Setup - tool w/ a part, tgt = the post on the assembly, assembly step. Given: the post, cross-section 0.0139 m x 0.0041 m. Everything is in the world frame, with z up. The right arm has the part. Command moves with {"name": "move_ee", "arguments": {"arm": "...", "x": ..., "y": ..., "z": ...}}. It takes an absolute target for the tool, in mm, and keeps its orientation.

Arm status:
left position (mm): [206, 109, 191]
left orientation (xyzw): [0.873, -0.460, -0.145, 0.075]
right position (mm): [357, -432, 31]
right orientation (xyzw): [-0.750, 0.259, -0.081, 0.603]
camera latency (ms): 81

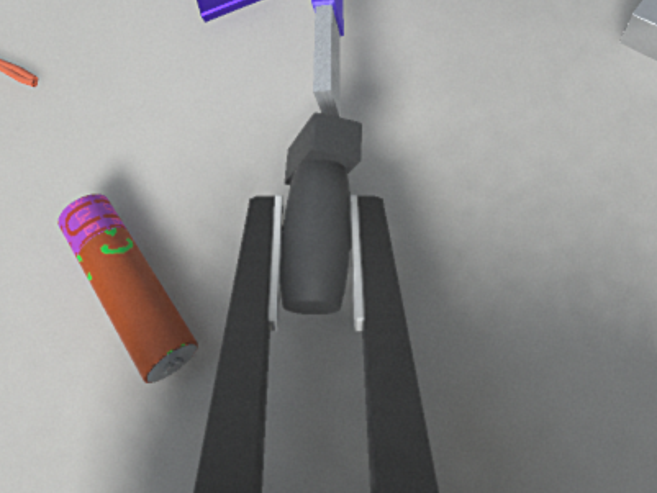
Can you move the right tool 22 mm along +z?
{"name": "move_ee", "arguments": {"arm": "right", "x": 357, "y": -432, "z": 53}}

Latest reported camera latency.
81 ms
